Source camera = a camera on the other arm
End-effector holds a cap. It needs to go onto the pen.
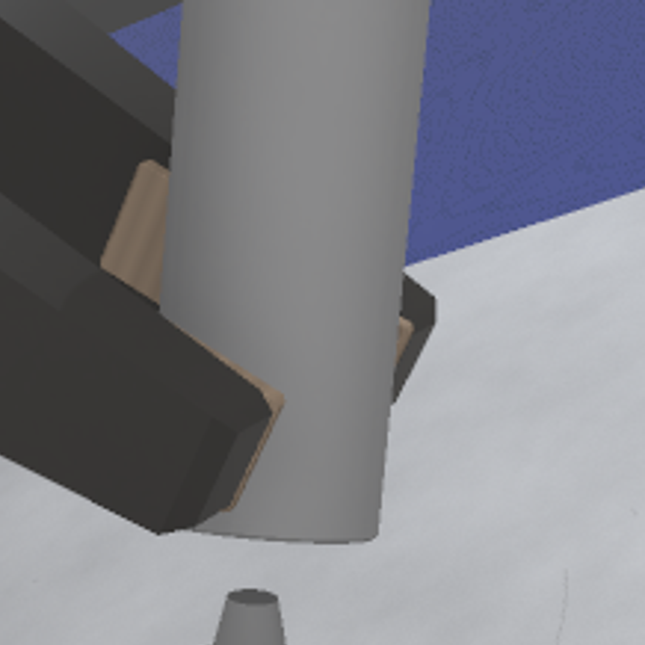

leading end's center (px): (260, 527)
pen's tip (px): (252, 597)
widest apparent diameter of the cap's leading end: 235 px
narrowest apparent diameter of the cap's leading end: 25 px
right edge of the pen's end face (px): (278, 598)
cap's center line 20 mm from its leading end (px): (285, 244)
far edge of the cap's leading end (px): (260, 516)
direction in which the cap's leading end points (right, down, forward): [-0.09, 0.98, 0.19]
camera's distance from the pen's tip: 15.5 cm
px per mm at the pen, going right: 13.7
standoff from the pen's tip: 5.4 mm
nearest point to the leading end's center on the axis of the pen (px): (256, 526)
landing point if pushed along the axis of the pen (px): (256, 598)

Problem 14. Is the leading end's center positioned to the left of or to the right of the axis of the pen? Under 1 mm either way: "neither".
neither

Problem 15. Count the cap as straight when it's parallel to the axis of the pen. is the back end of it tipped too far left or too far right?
right

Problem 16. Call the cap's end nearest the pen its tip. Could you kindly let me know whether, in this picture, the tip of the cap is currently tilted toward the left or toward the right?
The tip is tilted toward the left.

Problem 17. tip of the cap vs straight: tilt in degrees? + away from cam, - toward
-10°

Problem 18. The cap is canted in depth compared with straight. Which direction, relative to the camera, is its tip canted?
Toward the camera

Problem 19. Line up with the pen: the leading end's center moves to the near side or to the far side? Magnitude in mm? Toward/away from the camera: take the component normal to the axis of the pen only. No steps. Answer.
0.3 mm to the far side
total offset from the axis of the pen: 0.5 mm
